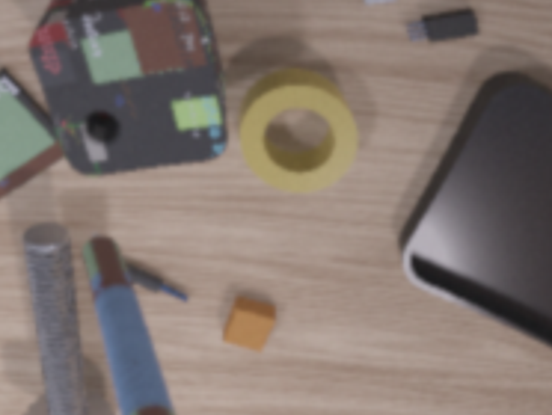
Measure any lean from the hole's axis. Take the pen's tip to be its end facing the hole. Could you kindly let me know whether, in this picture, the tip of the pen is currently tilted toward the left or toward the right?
The tip is tilted toward the left.
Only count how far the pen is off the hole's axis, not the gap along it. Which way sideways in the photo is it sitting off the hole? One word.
right
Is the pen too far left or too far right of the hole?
right
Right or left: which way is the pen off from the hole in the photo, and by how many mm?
Right, 5 mm
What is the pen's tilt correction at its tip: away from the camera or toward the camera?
The tip needs 12.1° toward the camera.
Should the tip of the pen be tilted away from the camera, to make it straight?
No
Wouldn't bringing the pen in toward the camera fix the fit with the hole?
Yes
